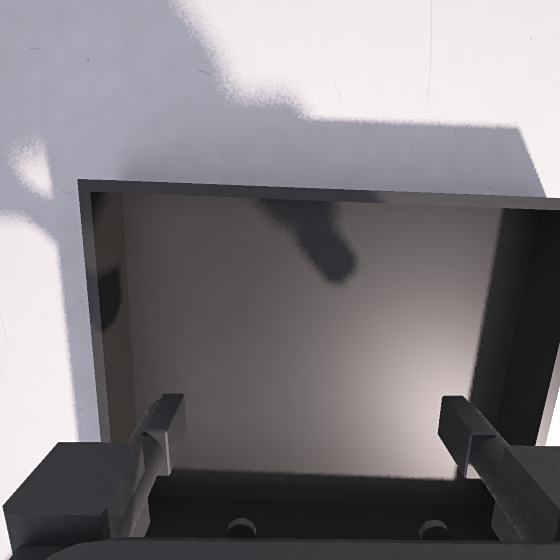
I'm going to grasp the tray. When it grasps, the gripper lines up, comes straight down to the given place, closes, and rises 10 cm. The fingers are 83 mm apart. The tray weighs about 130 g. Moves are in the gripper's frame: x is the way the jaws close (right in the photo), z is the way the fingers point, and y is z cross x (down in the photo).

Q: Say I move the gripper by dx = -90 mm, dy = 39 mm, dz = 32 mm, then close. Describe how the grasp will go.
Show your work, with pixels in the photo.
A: Open fingertips: [3, 446] and [192, 448]
Their height above the table: 18 mm
Way in: clear.
The fingers overlap it by 11 mm from their tips.
Width at the pads: 4 mm
Once gripped, the pads press on it head-on.
Weight: about 130 g
Center of mass: [320, 371], 93 mm horizontally from the middle of where it's gripped
The pads can hold that.
Answer: It's held firmly, and lifts cleanly.

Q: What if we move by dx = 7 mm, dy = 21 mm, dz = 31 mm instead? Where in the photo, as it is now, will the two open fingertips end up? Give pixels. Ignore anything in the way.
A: [223, 414] and [420, 415]

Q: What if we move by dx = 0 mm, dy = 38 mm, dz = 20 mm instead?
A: [203, 466] and [408, 468]
